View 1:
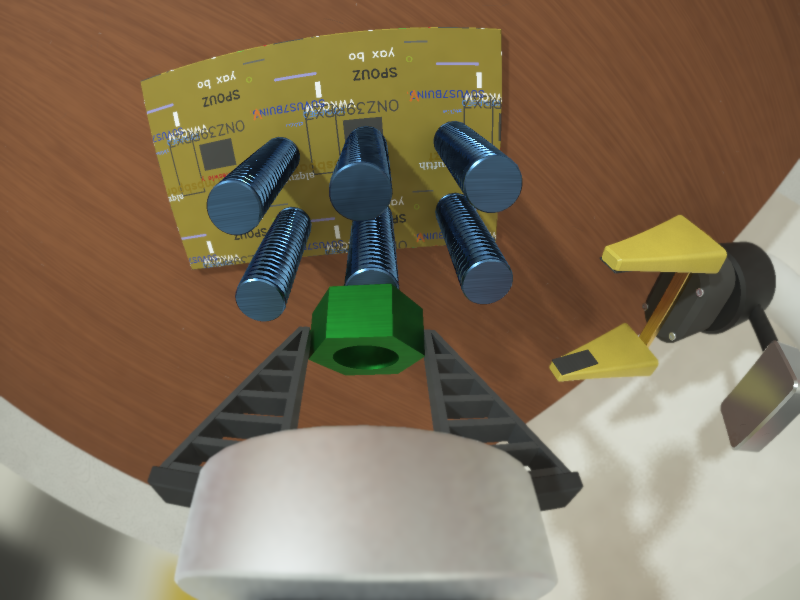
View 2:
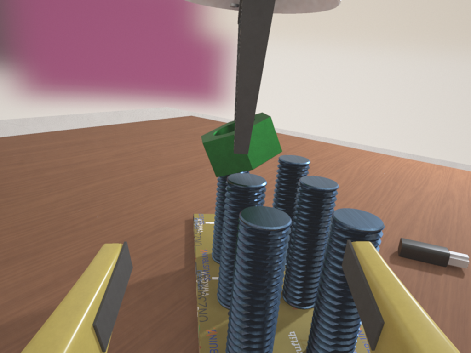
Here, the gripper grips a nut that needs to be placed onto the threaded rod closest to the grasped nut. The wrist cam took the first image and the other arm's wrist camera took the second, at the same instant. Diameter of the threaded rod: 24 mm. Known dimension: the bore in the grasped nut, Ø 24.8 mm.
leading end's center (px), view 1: (366, 310)
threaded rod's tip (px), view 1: (371, 292)
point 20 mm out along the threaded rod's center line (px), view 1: (371, 322)
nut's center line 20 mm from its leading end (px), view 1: (365, 357)
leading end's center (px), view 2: (246, 160)
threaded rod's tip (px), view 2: (246, 178)
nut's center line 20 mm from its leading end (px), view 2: (234, 127)
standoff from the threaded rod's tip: 10.7 mm
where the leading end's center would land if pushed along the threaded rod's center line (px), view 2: (244, 177)
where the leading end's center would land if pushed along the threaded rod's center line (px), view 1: (367, 294)
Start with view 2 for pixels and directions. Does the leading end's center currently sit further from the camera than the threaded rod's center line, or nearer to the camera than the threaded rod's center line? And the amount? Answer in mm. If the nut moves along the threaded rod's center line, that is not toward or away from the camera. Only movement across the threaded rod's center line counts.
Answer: further, 1.8 mm
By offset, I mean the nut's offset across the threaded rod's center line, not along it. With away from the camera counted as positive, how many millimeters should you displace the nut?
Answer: -1.8 mm
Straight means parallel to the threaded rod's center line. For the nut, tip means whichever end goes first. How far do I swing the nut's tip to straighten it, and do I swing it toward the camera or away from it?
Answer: 2°, toward the camera
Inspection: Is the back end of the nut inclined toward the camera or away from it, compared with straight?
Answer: The back end is inclined 2° toward the camera.
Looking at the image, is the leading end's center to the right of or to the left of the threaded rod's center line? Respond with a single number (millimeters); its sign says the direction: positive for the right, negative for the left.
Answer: -1.4
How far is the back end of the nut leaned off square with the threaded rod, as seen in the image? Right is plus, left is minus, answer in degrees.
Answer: -25°
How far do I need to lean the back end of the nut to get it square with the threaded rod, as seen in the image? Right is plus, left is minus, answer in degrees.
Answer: 25°
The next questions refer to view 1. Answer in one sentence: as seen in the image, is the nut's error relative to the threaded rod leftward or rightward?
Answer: Its error is leftward.
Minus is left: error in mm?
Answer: -1.9 mm
